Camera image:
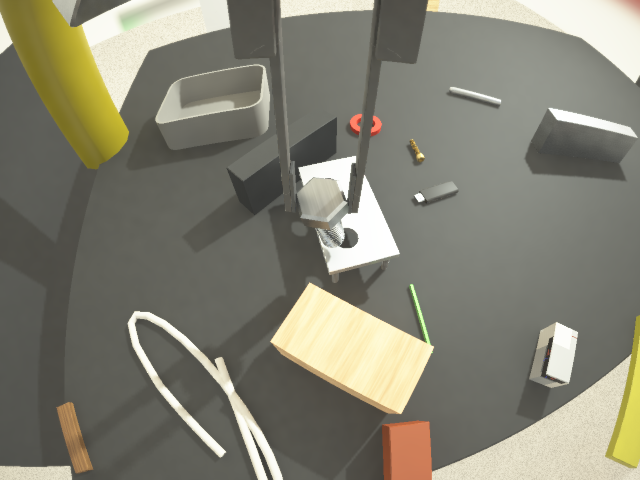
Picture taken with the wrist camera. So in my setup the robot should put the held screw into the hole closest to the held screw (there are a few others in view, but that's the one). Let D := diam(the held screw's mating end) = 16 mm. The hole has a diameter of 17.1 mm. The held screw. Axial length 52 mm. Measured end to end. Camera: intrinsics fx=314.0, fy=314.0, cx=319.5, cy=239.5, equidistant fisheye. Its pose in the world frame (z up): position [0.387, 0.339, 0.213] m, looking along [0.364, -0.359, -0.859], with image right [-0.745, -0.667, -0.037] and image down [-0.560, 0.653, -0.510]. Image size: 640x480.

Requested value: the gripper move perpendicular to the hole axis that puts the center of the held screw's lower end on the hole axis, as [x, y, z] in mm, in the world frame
[-3.9, -9.6, 0.0]
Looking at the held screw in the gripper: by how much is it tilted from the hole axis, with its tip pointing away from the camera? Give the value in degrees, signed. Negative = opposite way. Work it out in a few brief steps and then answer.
If it were straight, the held screw would be seen about 31° from end-on
It's seen about 24° from end-on
Its tail end leans 31 - 24 = 7° towards the camera, so its tip points away from the camera
So: 7
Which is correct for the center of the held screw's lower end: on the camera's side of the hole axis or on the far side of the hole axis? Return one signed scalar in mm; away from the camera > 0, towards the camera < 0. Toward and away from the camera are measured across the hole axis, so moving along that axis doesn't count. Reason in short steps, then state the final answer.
Tip at x=333, y=237, hole at x=346, y=237
Gap along the axis ≈ 8.7 mm
Pushed straight in, it lands at x=333, y=243
Its miss has a component of 6.5 px towards the camera
Scale that way ≈ 1.26 px/mm
Offset = 6.5 / 1.26 = 5.2 mm
So: -5.2
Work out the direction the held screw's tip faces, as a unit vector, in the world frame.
[-0.01, -0.19, -0.98]
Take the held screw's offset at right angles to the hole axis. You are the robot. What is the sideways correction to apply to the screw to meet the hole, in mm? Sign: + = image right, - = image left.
+9.0 mm
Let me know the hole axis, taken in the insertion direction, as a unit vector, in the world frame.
[0.00, 0.00, -1.00]
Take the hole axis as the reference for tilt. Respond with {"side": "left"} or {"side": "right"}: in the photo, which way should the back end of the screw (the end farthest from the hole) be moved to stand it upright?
{"side": "right"}
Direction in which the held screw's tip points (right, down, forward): [0.17, 0.38, 0.91]
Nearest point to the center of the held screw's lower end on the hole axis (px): x=346, y=231
